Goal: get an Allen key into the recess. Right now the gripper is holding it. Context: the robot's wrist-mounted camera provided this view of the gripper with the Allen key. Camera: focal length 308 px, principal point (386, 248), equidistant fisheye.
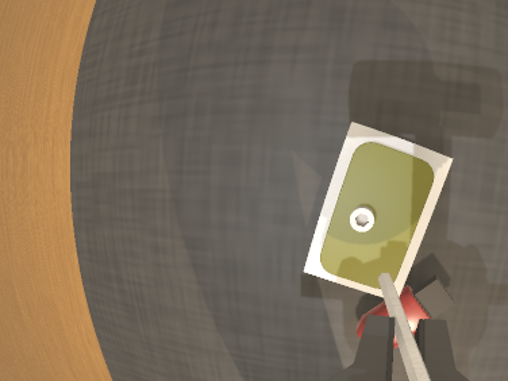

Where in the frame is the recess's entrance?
(361, 220)
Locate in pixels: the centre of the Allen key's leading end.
(384, 278)
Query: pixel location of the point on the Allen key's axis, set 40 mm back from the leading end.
(413, 361)
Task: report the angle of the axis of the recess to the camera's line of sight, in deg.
11°
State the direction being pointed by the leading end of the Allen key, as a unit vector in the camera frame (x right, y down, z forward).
[-0.17, -0.40, 0.90]
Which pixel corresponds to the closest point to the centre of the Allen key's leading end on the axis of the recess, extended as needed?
(359, 231)
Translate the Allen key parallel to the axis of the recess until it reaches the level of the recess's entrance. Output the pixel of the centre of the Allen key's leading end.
(383, 260)
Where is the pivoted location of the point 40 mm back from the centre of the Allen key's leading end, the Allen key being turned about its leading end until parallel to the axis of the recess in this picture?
(390, 344)
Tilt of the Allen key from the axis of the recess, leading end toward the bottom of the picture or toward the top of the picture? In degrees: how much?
Up, 8°
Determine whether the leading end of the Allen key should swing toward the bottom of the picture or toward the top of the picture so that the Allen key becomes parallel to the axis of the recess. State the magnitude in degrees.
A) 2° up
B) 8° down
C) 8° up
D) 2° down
B
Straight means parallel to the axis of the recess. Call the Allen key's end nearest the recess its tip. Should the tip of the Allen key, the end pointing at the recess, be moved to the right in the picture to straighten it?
Yes
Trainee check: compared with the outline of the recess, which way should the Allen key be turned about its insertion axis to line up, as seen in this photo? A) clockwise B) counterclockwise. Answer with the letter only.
A
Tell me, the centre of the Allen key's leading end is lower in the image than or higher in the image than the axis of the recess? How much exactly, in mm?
Lower, 16 mm
